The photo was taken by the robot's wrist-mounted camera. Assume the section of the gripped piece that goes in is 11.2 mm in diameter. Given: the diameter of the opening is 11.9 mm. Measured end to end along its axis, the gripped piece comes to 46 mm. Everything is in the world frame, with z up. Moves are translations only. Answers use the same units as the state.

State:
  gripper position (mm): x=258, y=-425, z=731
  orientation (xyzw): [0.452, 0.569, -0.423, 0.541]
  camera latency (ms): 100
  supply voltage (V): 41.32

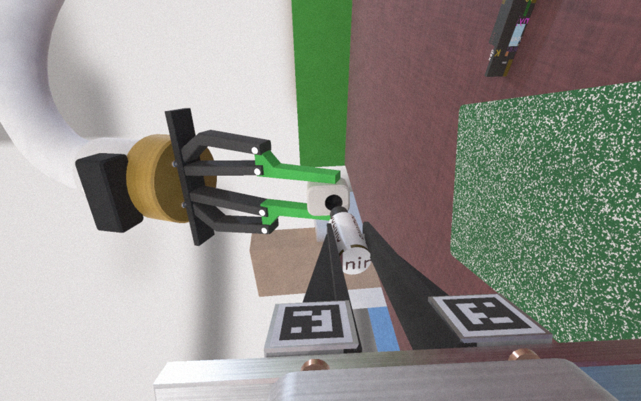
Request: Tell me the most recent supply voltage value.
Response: 41.32 V
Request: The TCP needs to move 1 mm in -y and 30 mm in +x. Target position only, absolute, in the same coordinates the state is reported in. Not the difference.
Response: x=288, y=-426, z=731
